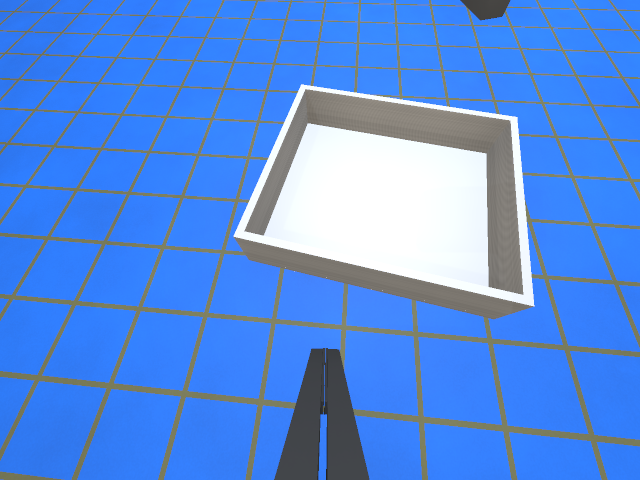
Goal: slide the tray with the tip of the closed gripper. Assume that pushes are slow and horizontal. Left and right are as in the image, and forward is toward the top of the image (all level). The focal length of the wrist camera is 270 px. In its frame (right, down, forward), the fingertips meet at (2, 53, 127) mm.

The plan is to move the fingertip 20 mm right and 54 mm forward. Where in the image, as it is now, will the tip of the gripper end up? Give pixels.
(361, 249)

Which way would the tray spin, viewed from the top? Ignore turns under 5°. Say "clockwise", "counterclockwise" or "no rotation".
no rotation
